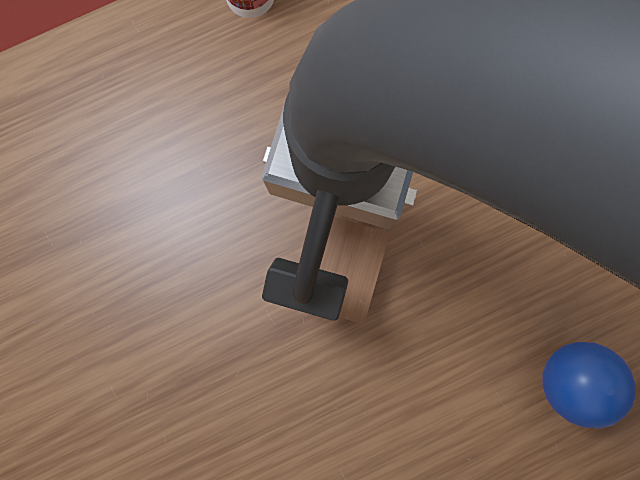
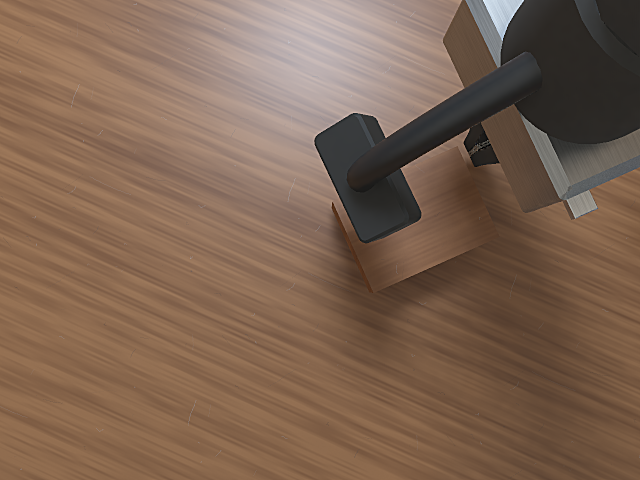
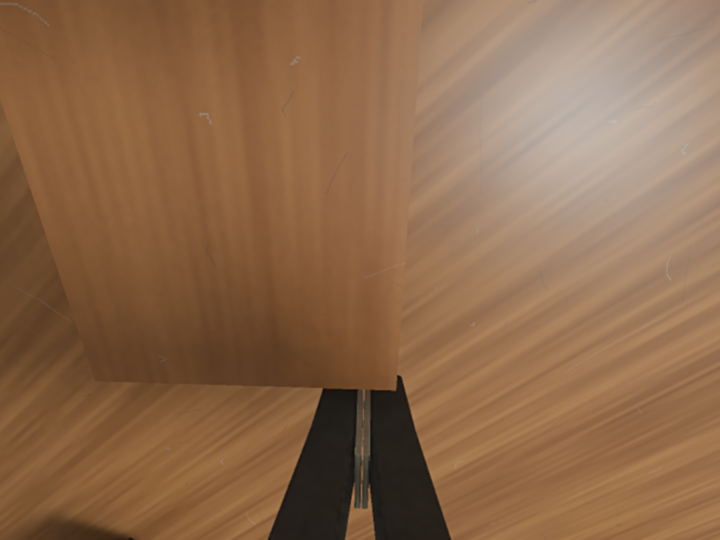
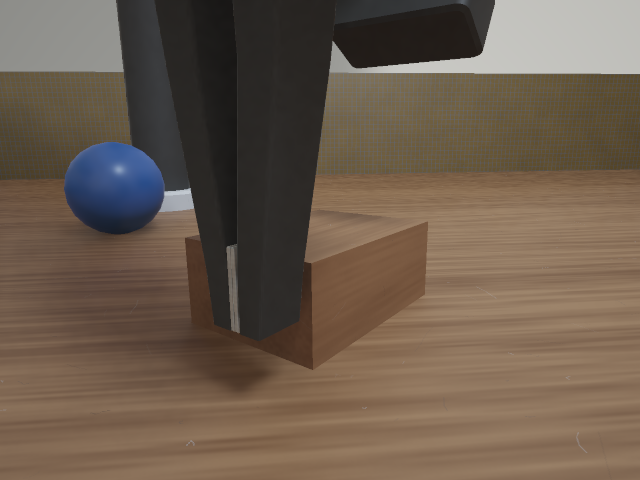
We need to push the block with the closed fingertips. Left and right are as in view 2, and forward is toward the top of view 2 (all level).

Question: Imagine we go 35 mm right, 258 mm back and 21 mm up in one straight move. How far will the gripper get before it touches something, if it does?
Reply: About 30 mm
